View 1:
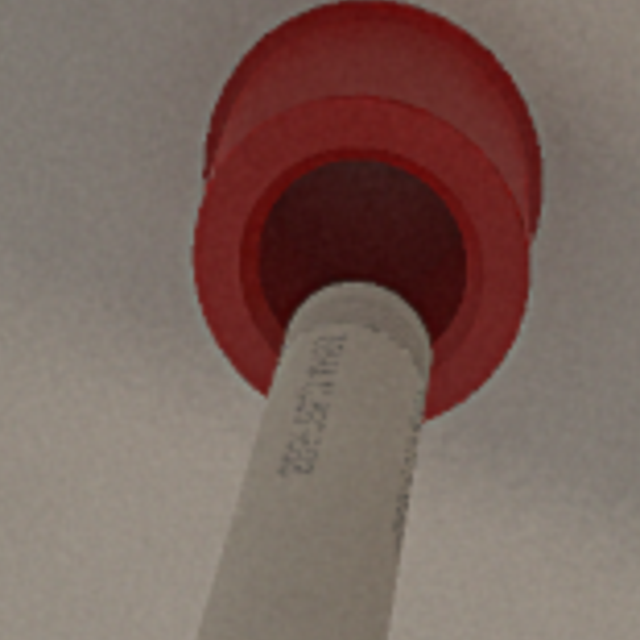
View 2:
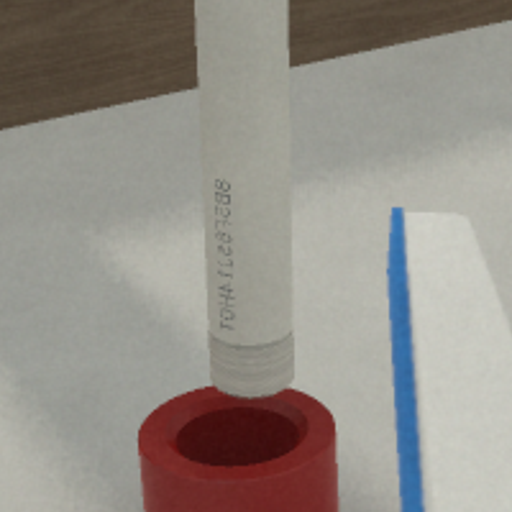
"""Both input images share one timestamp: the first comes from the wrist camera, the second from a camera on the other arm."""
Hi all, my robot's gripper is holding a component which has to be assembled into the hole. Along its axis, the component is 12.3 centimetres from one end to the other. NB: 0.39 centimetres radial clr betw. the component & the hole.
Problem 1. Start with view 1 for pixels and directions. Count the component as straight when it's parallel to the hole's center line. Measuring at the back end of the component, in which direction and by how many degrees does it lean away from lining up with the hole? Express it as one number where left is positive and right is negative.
+2°
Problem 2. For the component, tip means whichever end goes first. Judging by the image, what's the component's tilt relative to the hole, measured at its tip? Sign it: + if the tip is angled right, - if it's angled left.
2°
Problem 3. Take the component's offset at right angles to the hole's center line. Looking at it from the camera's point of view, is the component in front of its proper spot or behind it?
behind
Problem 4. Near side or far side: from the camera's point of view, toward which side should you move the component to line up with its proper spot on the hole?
Near side
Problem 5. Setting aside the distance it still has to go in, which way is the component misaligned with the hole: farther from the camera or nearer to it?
Farther
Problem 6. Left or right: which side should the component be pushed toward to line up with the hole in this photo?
left
